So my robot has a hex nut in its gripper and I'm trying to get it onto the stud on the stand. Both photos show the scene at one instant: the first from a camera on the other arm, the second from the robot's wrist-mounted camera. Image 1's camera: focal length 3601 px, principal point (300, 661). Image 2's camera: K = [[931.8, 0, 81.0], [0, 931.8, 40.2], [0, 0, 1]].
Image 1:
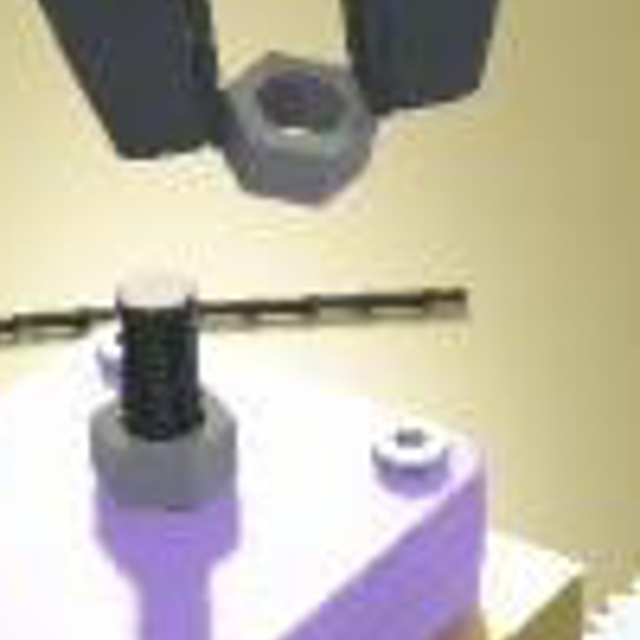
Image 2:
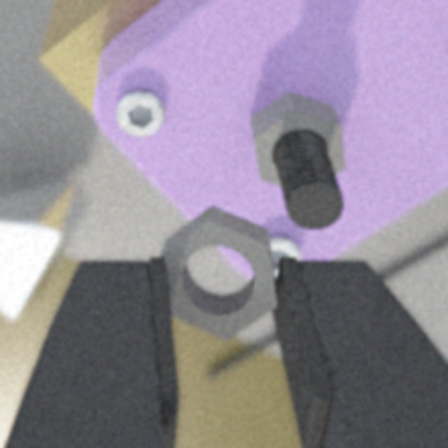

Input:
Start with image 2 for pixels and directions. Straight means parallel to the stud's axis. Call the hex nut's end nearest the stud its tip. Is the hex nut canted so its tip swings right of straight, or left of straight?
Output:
Right
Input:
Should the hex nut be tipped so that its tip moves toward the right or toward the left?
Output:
Its tip should move toward the left.
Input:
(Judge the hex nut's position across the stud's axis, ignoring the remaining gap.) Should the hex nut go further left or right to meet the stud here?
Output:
right
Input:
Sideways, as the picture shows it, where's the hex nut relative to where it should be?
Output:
Too far left
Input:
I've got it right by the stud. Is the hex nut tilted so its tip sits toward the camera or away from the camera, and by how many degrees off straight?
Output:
Tip away from the camera, 18.1°
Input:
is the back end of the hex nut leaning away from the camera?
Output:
no
